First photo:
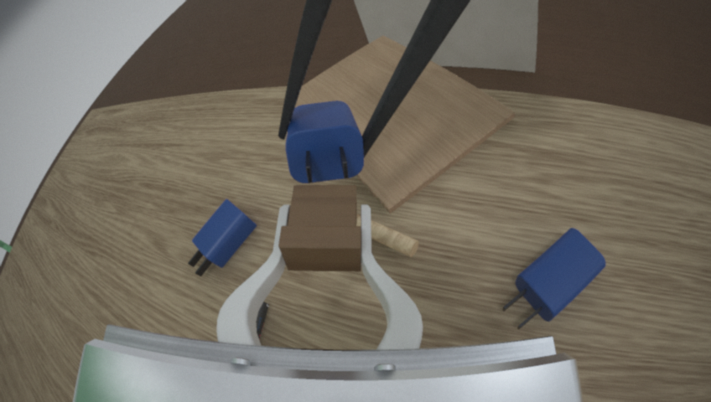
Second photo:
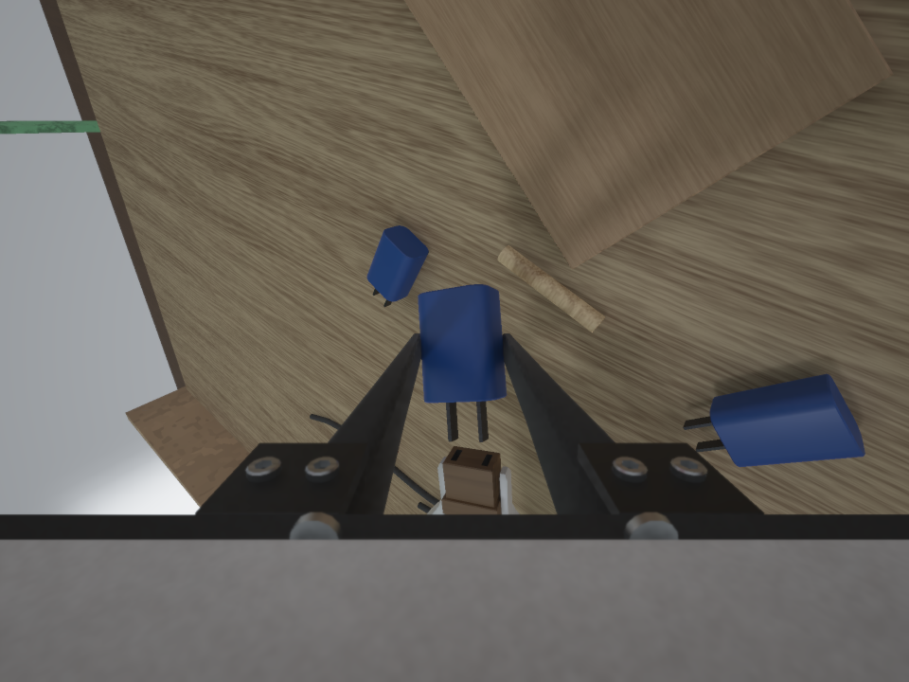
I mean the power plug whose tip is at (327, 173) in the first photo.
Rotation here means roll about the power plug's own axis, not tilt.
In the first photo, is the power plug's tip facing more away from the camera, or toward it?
Toward

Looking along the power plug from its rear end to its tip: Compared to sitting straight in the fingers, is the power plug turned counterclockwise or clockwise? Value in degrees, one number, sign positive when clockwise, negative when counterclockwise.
25
